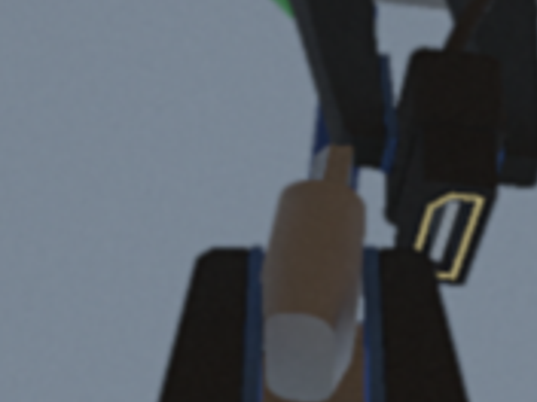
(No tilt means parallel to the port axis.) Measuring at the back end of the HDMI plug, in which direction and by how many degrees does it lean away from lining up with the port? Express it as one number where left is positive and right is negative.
+5.9°
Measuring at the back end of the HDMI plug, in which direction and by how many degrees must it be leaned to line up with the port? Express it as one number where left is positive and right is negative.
-5.9°
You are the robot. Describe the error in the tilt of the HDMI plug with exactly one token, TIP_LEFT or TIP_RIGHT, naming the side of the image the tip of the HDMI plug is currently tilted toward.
TIP_RIGHT
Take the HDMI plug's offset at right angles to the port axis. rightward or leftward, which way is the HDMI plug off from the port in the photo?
leftward
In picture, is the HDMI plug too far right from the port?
No
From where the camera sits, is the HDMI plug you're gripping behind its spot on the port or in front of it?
In front
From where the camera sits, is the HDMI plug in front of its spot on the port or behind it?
in front
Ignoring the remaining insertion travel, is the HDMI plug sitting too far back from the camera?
No.
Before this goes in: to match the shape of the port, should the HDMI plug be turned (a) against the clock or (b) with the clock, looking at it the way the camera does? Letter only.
b
